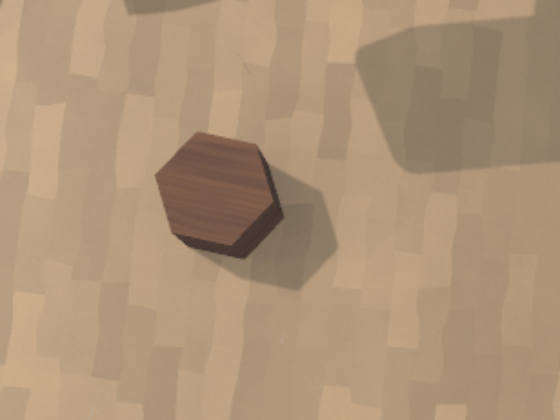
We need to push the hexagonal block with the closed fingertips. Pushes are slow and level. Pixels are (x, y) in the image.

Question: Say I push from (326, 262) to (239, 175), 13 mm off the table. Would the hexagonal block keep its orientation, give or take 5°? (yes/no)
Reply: no
